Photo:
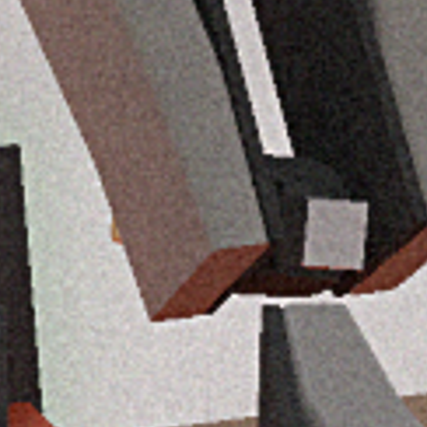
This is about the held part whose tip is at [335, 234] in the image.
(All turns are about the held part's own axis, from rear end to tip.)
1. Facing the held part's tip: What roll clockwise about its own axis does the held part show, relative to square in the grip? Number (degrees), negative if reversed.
10
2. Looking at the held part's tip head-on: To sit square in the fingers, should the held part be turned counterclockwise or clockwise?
counterclockwise
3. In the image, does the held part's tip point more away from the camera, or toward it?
toward
